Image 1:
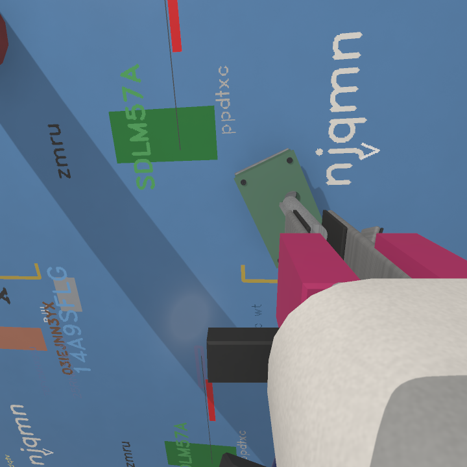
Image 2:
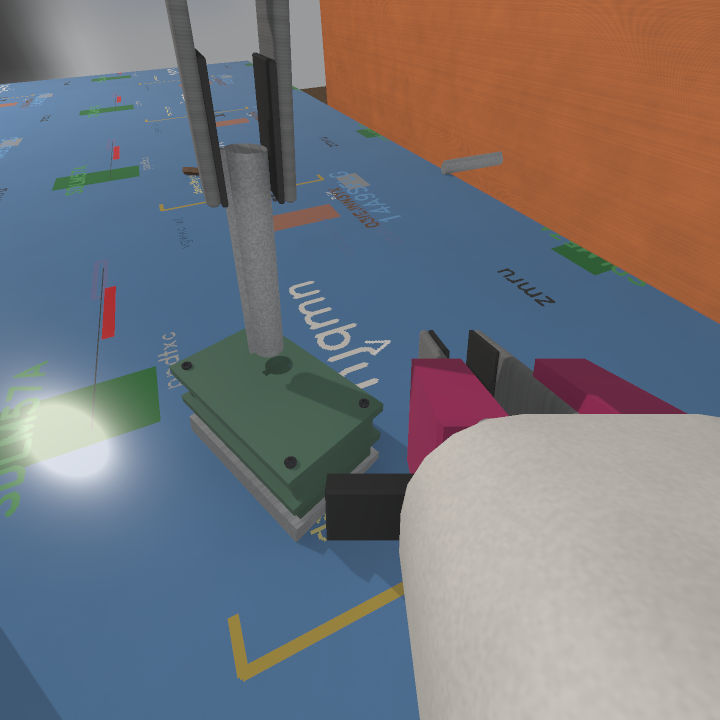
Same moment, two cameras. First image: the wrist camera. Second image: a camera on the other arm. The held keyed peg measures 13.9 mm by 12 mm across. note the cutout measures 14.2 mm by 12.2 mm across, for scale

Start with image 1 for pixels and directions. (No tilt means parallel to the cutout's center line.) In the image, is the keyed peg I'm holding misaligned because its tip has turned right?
No
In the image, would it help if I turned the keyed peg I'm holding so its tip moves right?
Yes
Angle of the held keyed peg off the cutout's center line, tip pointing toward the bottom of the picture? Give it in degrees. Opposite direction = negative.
-1
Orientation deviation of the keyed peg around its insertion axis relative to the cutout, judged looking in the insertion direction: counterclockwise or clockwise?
clockwise
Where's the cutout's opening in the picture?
(292, 199)
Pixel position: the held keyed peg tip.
(290, 204)
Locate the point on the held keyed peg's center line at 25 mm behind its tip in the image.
(296, 212)
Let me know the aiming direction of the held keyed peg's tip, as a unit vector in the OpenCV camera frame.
[0.00, -0.31, 0.95]
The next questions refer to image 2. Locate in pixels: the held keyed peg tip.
(268, 347)
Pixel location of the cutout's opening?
(279, 364)
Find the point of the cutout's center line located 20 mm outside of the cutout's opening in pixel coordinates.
(273, 328)
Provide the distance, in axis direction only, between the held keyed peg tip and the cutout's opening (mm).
12.0 mm
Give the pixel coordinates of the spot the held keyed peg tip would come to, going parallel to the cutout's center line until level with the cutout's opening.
(272, 369)
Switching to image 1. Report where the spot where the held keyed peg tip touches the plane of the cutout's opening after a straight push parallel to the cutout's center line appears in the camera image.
(288, 201)
